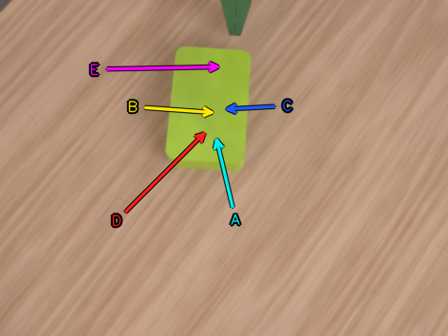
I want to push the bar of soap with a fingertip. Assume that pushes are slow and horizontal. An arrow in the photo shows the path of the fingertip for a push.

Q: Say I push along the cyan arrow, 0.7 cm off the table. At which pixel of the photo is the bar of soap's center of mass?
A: [209, 109]

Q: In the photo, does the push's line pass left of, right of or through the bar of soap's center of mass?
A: Through it

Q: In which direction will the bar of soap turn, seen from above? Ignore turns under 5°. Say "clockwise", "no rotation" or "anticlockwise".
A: no rotation
